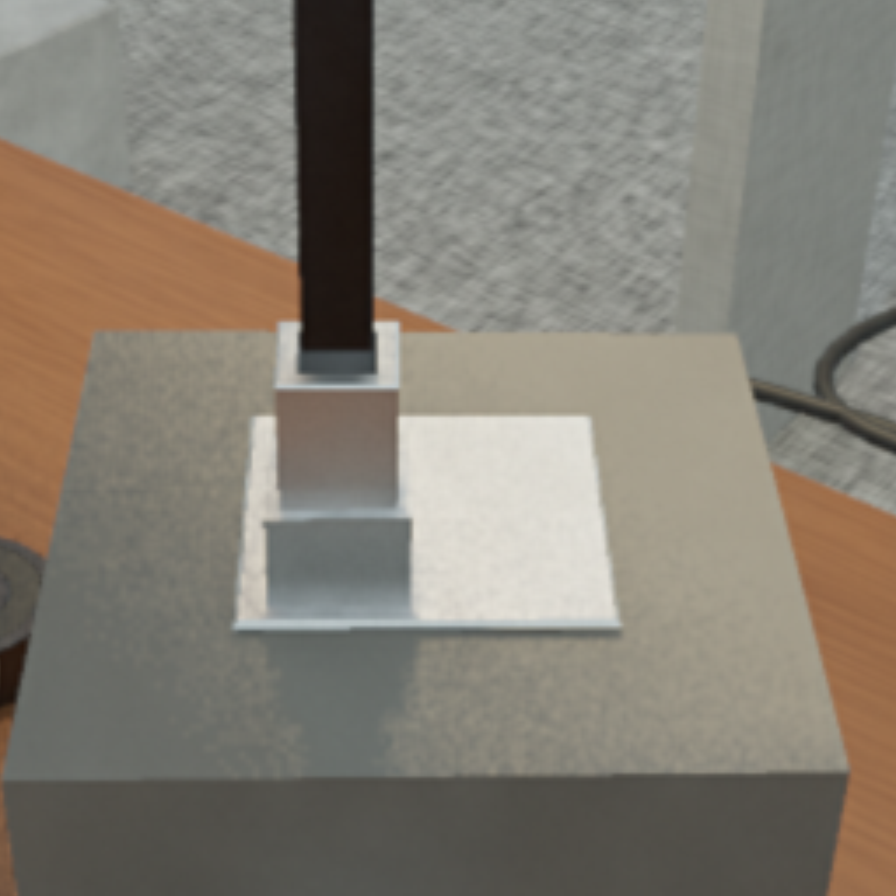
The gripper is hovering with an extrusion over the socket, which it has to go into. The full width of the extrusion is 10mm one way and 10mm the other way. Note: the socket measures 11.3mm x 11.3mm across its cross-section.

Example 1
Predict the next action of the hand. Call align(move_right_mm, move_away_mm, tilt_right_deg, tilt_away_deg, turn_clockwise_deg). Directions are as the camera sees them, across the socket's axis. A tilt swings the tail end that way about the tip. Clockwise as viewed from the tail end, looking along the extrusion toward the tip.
align(0.0, 0.0, 0, 0, 0)
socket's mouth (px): [337, 352]
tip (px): [337, 332]
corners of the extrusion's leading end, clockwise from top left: [302, 312], [374, 312], [374, 352], [299, 351]
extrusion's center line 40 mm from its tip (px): [334, 64]
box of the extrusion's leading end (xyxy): [299, 312, 374, 352]
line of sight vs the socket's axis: 57°
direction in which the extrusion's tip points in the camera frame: [-0.05, 0.82, 0.57]
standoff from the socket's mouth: 3.3 mm
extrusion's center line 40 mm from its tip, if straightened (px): [334, 64]
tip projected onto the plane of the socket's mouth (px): [337, 352]
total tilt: 0°
